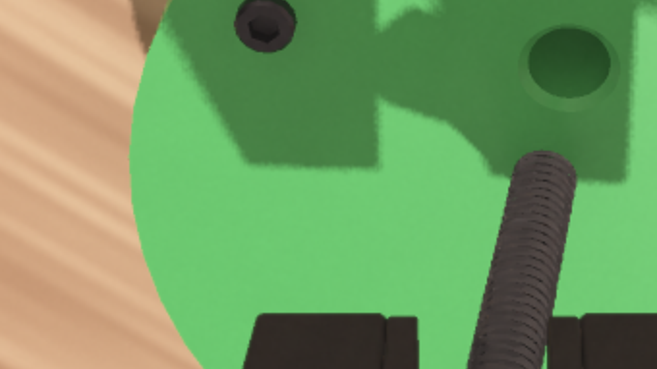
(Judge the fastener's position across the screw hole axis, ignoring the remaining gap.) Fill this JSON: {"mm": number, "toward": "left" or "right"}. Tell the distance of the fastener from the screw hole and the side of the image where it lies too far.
{"mm": 1.5, "toward": "left"}

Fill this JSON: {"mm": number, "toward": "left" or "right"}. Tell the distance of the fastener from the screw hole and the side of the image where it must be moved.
{"mm": 1.5, "toward": "right"}

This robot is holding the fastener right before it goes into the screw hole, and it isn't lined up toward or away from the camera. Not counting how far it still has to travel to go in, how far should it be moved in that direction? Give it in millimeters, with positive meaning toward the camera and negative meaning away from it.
+11.1 mm

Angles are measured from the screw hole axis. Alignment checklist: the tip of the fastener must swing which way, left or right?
left

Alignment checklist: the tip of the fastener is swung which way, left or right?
right

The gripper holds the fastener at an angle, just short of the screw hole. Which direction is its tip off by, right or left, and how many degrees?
Right, 4.9 degrees
